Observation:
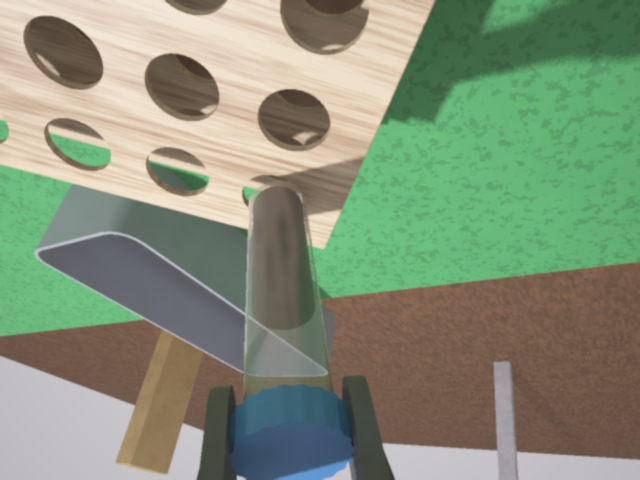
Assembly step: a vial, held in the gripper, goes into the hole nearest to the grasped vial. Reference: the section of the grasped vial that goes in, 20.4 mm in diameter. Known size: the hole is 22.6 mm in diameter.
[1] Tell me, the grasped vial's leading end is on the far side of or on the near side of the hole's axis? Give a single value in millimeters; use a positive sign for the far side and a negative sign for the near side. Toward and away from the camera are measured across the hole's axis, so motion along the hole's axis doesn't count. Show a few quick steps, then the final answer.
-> Tip at (277, 204), hole at (272, 198)
Gap along the axis ≈ 2.7 mm
Pushed straight in, it lands at (278, 199)
Its miss has a component of 1.2 px to the near side
Scale that way ≈ 1.97 px/mm
Offset = 1.2 / 1.97 = 0.6 mm
So: -0.6

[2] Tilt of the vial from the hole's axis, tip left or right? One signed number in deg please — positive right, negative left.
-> -9

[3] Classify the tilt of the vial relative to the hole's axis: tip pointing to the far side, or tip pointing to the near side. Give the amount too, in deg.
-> far side, 13°

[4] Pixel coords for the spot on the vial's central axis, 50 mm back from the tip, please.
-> (283, 305)

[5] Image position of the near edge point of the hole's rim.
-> (278, 176)

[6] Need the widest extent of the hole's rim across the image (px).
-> 63 px

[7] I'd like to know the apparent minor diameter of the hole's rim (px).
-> 44 px

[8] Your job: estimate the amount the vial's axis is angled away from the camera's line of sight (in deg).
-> 33°

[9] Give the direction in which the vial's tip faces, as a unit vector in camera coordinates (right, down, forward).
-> [-0.09, -0.61, 0.79]

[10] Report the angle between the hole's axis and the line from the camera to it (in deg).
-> 45°

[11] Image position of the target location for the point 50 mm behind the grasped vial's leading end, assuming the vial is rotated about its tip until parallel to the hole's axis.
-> (248, 325)
